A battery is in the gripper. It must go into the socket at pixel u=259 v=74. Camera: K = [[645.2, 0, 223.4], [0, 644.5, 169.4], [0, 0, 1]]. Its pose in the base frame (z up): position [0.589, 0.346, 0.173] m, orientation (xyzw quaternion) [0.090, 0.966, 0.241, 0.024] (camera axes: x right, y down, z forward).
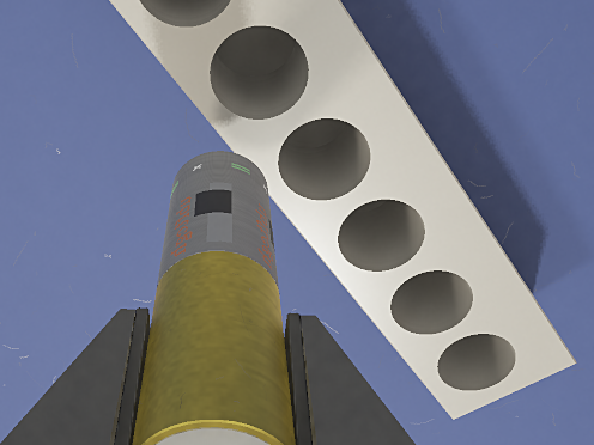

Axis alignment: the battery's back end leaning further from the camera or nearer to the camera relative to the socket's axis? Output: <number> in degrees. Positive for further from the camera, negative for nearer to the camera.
0.3
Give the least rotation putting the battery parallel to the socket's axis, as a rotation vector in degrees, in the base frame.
[0, 0, 0]
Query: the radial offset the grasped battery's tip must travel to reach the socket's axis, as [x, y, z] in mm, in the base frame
[-12.5, -18.3, 0.0]
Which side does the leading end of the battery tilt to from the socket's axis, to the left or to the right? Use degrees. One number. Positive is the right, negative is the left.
0.2
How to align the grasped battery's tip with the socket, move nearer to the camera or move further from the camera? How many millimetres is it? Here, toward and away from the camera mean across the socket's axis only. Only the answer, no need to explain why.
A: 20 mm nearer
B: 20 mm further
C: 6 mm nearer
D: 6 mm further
A
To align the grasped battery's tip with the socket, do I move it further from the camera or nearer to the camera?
nearer
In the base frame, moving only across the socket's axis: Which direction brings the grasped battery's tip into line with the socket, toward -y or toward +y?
-y
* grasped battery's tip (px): [220, 192]
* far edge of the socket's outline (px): [260, 119]
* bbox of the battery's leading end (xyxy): [172, 150, 268, 232]
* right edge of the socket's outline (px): [308, 71]
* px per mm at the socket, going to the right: 4.3
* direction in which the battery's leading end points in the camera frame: [0.01, -0.48, 0.88]
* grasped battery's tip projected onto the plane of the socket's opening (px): [220, 152]
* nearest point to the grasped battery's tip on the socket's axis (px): [263, 106]
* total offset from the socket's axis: 22 mm
